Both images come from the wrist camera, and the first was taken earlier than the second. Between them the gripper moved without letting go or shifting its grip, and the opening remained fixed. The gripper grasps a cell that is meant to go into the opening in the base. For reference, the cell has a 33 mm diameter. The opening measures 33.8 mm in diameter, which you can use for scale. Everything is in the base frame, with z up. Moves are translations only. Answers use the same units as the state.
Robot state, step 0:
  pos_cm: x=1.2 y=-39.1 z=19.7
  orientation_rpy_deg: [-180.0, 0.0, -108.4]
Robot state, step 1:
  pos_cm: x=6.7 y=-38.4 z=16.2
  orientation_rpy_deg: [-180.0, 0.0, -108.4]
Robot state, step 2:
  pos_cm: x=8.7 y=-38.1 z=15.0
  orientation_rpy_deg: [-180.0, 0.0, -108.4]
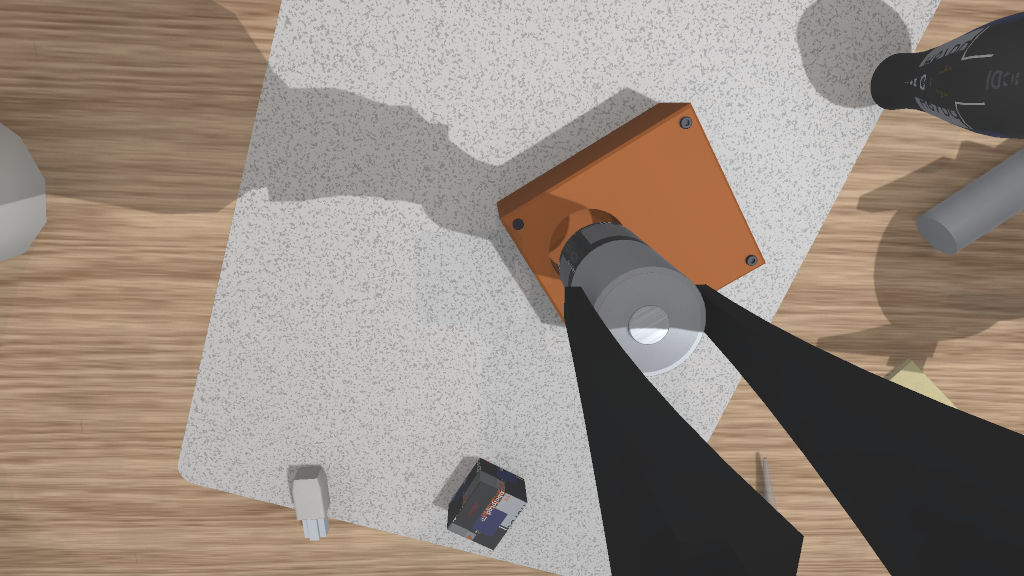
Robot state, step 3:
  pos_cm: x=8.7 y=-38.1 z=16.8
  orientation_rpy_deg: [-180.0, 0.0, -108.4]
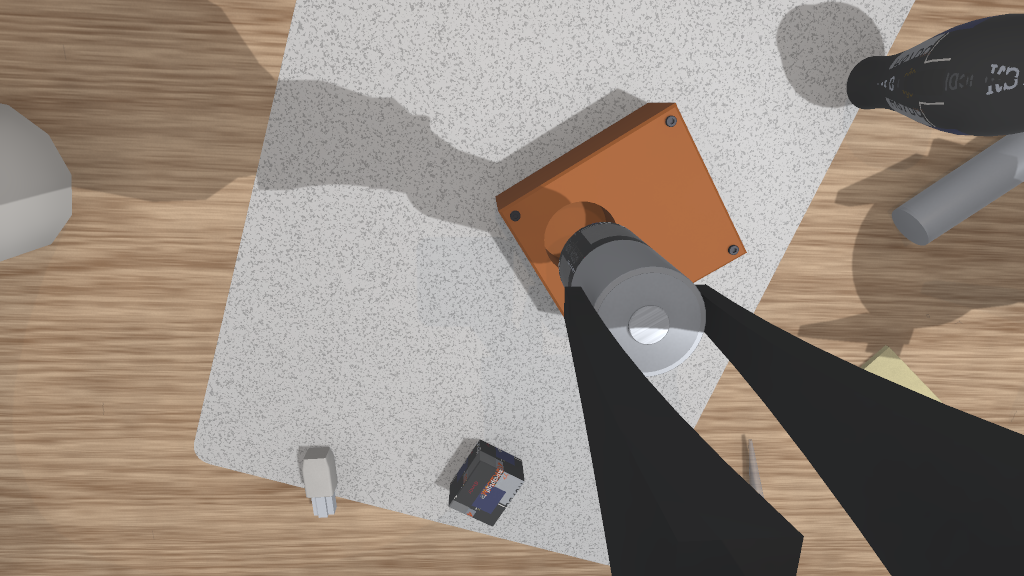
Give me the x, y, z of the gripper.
x=8.7 y=-38.1 z=16.8

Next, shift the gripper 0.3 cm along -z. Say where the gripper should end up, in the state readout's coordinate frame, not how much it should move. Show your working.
Now at x=8.7 y=-38.1 z=16.8
Move by x=0.0 y=0.0 z=-0.3
x: 8.7 + 0.0 = 8.7
y: -38.1 + 0.0 = -38.1
z: 16.8 - 0.3 = 16.5
So: x=8.7 y=-38.1 z=16.5
